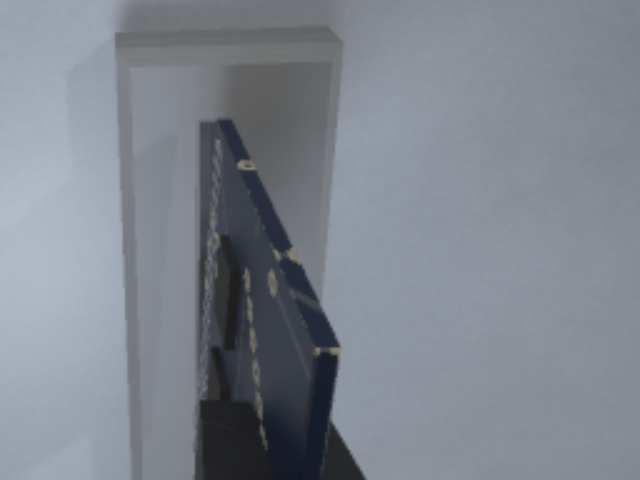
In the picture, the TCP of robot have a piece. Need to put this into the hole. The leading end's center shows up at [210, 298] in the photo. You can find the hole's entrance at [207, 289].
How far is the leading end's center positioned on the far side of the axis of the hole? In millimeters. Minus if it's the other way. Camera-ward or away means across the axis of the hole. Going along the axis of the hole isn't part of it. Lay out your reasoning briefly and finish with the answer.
Leading end at [210, 298], hole at [207, 289]
Gap along the axis ≈ 5.6 mm
Pushed straight in, it lands at [204, 267]
Its miss has a component of 21.5 px closer to the camera
Scale that way ≈ 6.2 px/mm
Offset = 21.5 / 6.2 = 3.5 mm
Answer: -3.5
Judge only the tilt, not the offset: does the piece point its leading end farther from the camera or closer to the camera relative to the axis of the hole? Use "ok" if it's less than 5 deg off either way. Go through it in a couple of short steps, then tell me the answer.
Leading end at [210, 298]
10 mm back along its center line: [226, 362]
If it were straight, that would be at [222, 364]
The difference has a component of 1.6 px closer to the camera
At about 7.2 px/mm, that's 1.6 / 7.2 = 0.2 mm
Its rear end leans asin(0.2 / 10) = 1° that way, so its leading end points farther from the camera
Answer: ok
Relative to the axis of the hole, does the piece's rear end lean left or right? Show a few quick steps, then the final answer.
Leading end at [210, 298]
10 mm back along its center line: [226, 362]
If it were straight, that would be at [222, 364]
The difference has a component of 3.8 px right
At about 9.32 px/mm, that's 3.8 / 9.32 = 0.4 mm
Its rear end leans asin(0.4 / 10) = 2° that way, so its leading end points left
Answer: Right
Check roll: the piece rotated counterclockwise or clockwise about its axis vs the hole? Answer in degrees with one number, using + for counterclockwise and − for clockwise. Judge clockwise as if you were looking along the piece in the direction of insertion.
-3
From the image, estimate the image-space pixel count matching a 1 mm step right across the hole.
7.5
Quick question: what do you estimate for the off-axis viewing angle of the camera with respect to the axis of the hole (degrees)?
41 deg
